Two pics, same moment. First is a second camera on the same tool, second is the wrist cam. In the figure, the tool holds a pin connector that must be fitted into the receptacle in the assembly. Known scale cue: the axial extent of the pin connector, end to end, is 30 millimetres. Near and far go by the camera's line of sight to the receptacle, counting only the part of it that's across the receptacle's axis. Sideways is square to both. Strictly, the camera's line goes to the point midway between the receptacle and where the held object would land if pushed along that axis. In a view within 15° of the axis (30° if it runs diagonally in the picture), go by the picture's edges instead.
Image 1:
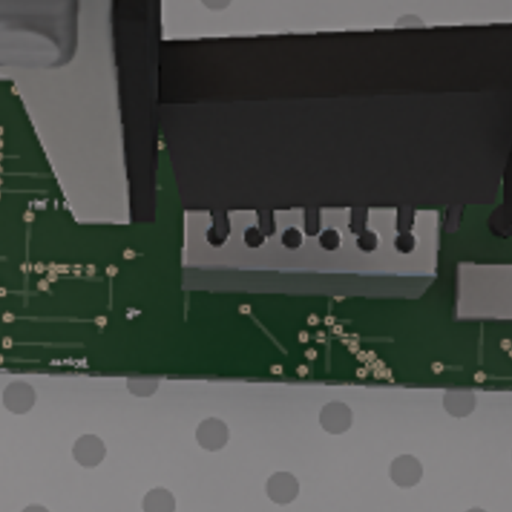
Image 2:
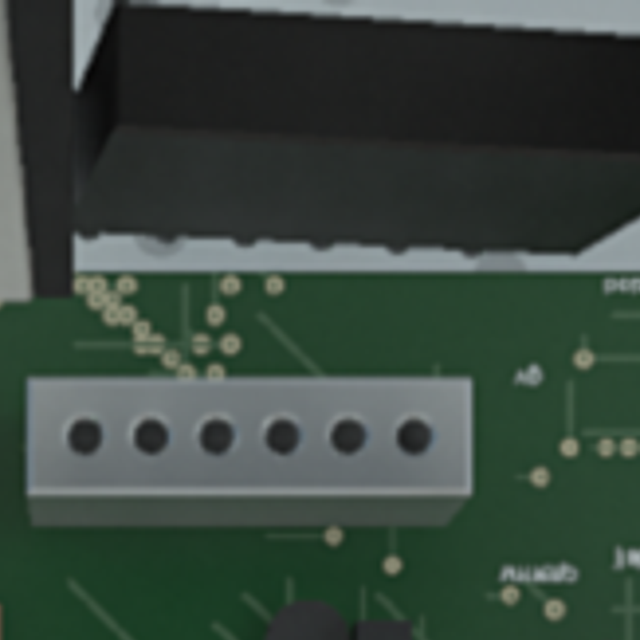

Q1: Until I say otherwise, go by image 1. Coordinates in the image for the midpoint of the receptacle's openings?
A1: (311,238)
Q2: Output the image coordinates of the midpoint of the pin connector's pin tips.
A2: (334,227)
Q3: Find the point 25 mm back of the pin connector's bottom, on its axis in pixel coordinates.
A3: (338,95)
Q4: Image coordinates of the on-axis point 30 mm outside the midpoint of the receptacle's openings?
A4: (348,142)
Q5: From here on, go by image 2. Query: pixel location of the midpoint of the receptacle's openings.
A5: (249,435)
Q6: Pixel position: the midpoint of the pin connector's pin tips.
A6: (283,234)
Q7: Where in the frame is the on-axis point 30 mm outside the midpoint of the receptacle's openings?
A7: (291,301)
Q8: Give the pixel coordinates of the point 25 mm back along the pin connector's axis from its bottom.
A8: (401,114)
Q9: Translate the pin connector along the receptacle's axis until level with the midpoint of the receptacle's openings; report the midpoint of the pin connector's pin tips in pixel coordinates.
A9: (252,348)
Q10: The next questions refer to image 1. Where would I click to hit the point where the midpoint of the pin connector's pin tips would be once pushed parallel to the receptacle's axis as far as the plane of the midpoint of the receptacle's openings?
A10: (308,287)
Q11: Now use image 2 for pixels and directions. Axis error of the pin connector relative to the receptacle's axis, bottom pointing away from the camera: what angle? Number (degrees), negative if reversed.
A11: 4.8
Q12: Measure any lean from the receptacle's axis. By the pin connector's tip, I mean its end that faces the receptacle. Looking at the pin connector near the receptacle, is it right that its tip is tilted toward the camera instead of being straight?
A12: No
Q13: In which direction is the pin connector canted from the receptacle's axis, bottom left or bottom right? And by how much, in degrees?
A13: Left, 10.0°
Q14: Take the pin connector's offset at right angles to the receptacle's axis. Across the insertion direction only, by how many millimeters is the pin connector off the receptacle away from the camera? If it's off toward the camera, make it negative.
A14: +6 mm
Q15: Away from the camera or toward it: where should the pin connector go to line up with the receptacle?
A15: Toward it
